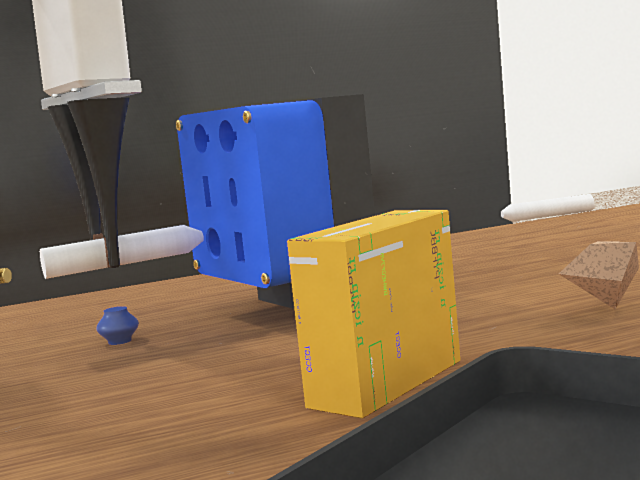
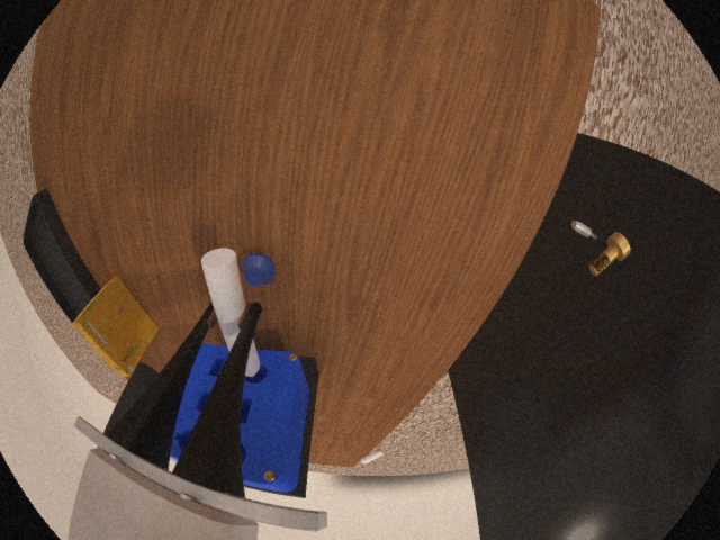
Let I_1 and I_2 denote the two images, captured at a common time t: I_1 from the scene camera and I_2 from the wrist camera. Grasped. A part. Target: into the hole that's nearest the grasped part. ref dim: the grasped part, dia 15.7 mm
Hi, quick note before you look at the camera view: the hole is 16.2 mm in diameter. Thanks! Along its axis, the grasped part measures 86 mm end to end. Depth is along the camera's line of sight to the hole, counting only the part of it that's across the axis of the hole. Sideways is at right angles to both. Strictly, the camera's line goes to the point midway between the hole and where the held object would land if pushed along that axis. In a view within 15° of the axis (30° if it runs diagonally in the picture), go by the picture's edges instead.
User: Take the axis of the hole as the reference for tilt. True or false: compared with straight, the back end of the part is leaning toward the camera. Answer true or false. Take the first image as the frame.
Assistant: false

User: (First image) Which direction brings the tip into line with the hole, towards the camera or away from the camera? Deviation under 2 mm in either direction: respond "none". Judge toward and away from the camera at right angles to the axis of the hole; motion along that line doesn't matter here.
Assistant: none

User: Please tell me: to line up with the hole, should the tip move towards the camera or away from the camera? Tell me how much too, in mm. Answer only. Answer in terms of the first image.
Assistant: Away, 0.5 mm
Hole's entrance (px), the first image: [213, 243]
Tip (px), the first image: [201, 236]
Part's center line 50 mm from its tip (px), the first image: [112, 251]
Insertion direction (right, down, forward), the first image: [0.83, -0.16, 0.53]
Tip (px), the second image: [251, 373]
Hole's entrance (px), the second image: [255, 372]
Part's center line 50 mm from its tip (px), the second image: [233, 319]
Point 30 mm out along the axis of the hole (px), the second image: [240, 344]
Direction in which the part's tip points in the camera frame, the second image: [-0.12, 0.83, 0.55]
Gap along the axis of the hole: 6.3 mm
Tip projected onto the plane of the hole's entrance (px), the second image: [254, 378]
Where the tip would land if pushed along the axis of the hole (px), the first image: [212, 234]

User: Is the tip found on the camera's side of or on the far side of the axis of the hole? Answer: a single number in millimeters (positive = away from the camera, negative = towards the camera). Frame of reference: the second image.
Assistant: -3.9

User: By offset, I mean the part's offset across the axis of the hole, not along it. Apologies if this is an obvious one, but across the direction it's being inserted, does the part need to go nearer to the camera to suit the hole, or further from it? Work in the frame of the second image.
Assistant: further
